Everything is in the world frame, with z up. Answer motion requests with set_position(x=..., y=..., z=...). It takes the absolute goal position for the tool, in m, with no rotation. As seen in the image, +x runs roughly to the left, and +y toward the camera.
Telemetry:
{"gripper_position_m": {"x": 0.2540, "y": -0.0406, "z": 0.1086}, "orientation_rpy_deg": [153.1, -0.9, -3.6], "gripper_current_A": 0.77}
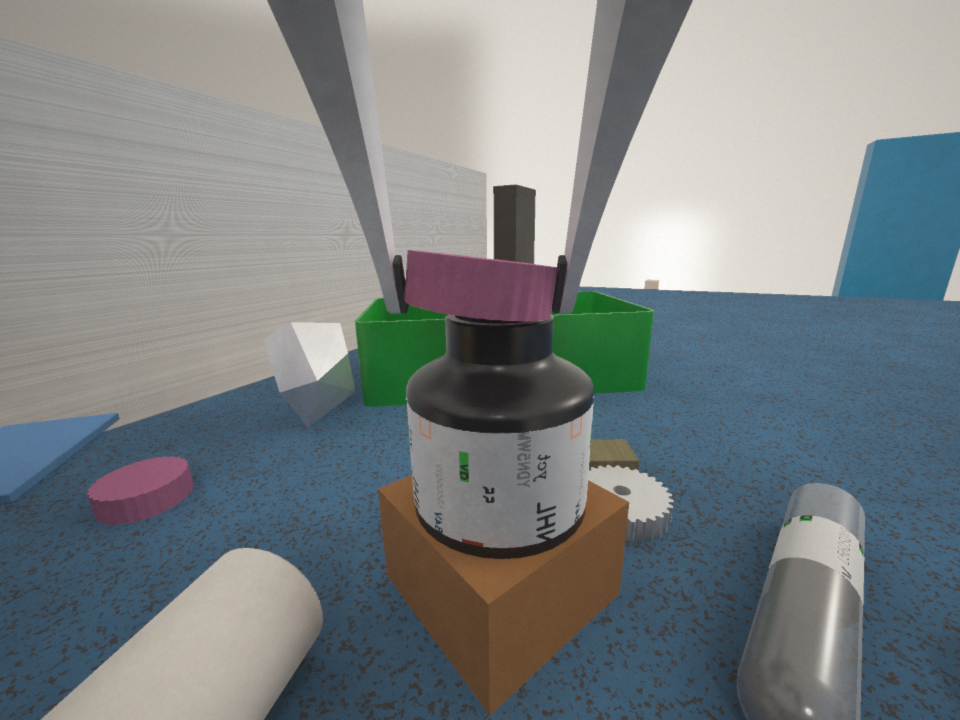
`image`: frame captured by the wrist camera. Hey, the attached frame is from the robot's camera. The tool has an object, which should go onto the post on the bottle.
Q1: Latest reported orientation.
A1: [153.1, -0.9, -3.6]
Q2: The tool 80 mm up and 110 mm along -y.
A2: set_position(x=0.2540, y=-0.1506, z=0.1886)
